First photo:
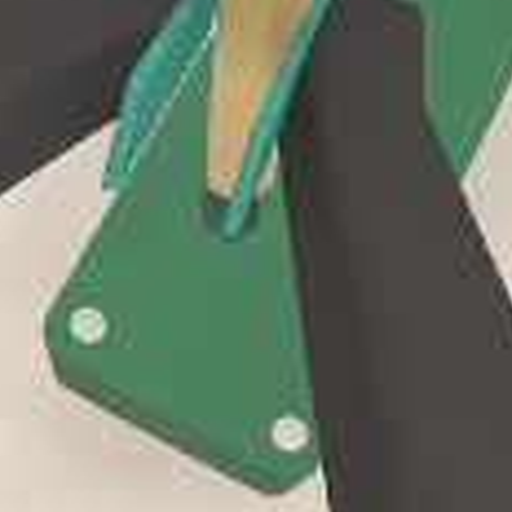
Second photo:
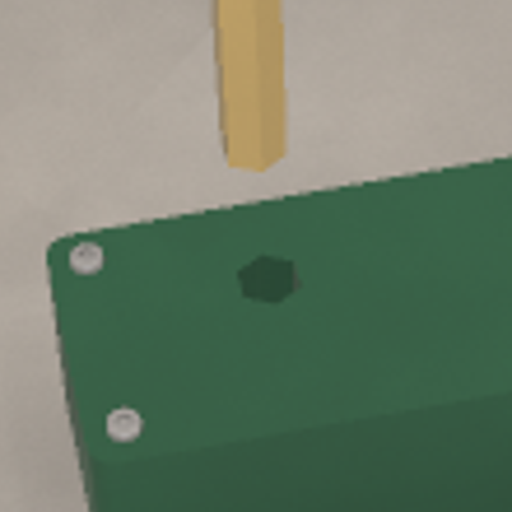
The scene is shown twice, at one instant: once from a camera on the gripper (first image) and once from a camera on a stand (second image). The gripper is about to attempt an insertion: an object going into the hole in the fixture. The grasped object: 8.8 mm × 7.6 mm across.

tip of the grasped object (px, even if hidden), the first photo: (239, 170)
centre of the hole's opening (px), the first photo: (231, 210)
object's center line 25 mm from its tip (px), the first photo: (248, 105)
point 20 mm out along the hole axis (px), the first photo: (242, 170)
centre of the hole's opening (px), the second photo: (268, 279)
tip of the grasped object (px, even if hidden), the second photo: (254, 151)
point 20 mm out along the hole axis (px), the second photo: (267, 176)
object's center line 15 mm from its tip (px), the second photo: (249, 62)
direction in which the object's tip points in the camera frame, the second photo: [0.10, 0.58, 0.81]
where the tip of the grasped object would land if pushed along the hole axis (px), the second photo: (256, 281)
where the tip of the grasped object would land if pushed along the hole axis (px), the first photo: (225, 220)
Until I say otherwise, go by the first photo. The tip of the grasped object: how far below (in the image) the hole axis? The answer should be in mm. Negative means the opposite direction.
+1.5
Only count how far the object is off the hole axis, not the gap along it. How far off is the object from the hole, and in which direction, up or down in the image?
1.5 mm down
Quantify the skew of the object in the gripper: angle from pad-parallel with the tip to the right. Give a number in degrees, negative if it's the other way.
0.0
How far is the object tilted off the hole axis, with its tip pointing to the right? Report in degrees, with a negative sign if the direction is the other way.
+2.2
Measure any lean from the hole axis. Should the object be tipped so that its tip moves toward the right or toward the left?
Its tip should move toward the left.
